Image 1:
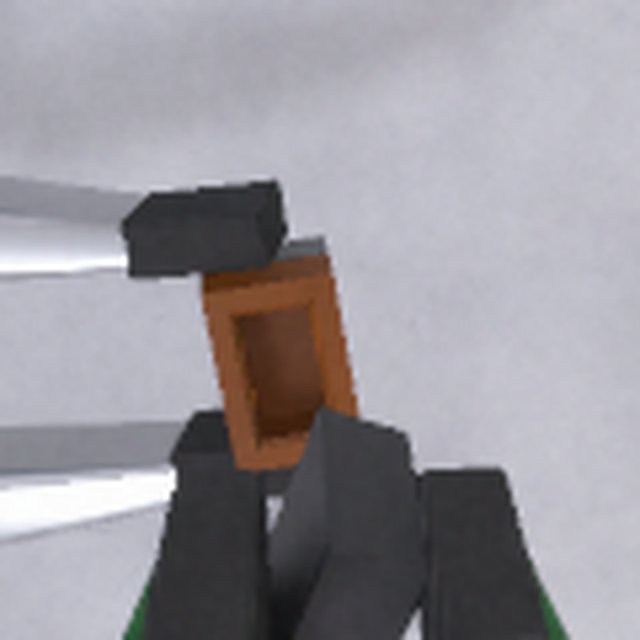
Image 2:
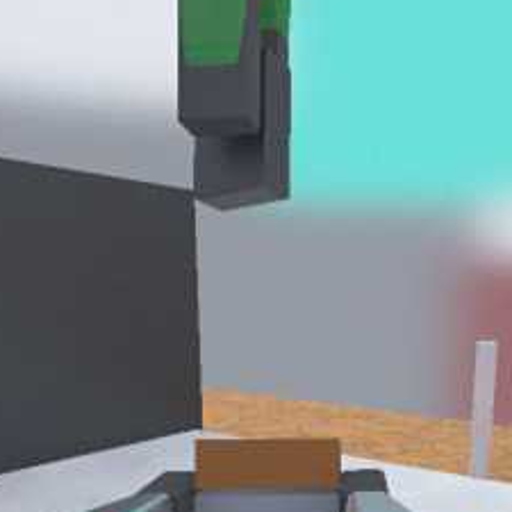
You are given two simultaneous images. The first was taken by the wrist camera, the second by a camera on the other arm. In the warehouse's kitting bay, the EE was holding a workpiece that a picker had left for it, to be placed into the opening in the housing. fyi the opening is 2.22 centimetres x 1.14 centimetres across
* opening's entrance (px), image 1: [284, 376]
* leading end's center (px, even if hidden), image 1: [333, 493]
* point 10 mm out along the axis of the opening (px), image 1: [287, 399]
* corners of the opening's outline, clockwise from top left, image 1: [236, 318], [307, 307], [331, 431], [262, 442]
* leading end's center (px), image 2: [241, 200]
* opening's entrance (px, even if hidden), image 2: [272, 441]
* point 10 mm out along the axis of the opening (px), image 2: [272, 399]
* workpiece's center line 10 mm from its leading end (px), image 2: [241, 158]
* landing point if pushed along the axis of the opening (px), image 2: [242, 442]
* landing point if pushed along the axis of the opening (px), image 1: [303, 327]

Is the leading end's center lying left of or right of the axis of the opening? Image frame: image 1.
right

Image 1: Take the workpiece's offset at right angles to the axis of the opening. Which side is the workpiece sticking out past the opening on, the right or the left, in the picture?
right

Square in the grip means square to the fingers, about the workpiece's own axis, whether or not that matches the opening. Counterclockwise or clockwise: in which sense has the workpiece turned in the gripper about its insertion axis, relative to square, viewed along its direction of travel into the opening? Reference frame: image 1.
Clockwise

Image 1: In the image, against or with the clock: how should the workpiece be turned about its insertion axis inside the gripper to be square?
against the clock

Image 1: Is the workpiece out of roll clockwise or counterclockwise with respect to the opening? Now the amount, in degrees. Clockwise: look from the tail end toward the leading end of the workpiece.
clockwise, 29°

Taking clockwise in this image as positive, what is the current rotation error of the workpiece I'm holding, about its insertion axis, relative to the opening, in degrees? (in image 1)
+29°

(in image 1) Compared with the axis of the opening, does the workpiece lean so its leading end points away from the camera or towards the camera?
towards

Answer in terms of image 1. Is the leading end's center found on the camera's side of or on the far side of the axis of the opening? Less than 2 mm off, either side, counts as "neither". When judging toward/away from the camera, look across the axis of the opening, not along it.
camera's side

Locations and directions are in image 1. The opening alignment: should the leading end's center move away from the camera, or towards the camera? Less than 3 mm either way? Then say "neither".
away

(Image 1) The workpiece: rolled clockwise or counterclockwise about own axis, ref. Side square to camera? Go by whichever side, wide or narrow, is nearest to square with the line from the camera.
clockwise

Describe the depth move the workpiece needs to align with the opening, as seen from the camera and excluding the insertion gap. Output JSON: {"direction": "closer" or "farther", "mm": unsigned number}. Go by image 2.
{"direction": "closer", "mm": 5.5}

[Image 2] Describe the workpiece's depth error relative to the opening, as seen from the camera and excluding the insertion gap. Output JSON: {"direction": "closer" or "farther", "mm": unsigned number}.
{"direction": "farther", "mm": 5.5}
